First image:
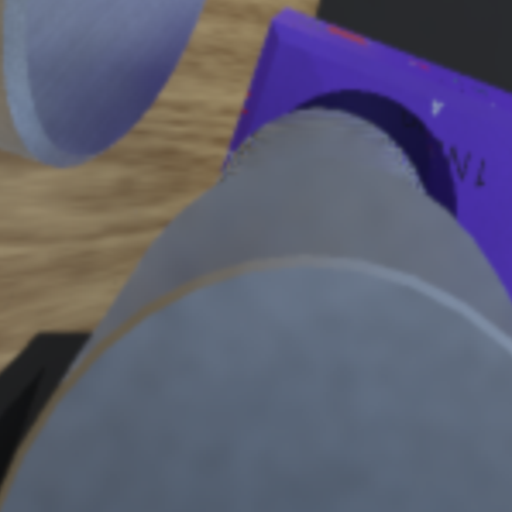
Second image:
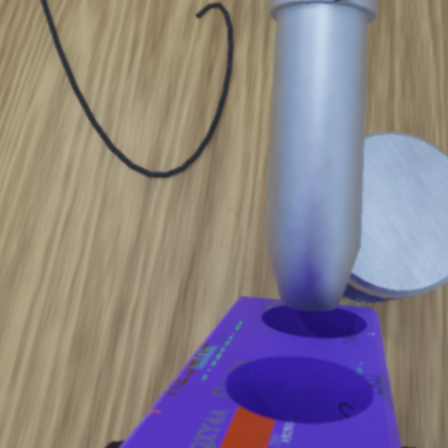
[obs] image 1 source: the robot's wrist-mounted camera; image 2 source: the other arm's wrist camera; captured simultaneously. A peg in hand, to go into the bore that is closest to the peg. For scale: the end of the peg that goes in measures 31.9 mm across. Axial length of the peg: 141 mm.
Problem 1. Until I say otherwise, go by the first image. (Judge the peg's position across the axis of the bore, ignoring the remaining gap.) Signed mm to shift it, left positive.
-5.1 mm
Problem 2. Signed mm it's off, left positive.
5.1 mm
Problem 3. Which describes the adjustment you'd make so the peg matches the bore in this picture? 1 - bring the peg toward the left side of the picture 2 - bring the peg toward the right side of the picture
2
